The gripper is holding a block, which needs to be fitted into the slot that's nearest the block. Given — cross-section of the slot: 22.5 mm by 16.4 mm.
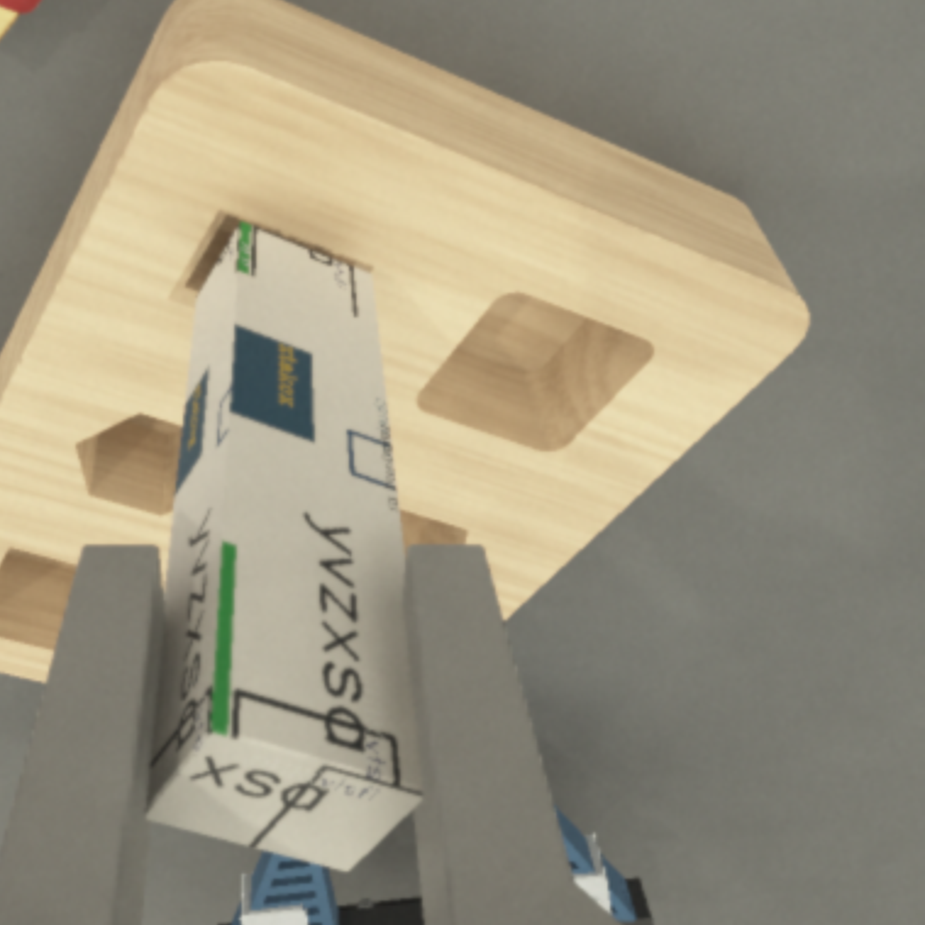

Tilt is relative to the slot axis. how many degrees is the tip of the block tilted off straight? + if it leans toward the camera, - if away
-4.4°
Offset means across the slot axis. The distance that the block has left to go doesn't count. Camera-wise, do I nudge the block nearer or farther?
farther
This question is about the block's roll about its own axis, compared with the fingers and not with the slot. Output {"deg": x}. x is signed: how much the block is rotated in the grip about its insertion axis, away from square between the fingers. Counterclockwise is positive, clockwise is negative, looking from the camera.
{"deg": -26.6}
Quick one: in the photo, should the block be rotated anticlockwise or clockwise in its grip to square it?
It should be rotated anticlockwise in its grip.
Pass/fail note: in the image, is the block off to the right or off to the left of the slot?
Off to the right
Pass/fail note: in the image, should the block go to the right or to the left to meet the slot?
To the left
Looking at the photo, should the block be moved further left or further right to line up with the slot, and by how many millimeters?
Further left, 2.1 mm
